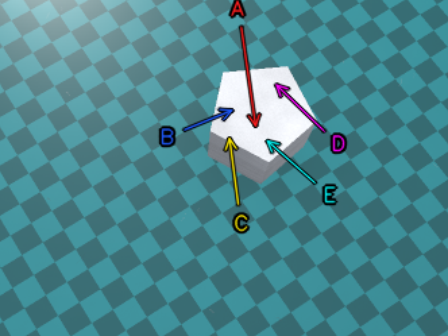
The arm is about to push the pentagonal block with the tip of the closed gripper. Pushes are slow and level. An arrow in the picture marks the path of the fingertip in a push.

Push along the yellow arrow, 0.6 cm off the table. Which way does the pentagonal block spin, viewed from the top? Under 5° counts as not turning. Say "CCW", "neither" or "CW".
CW
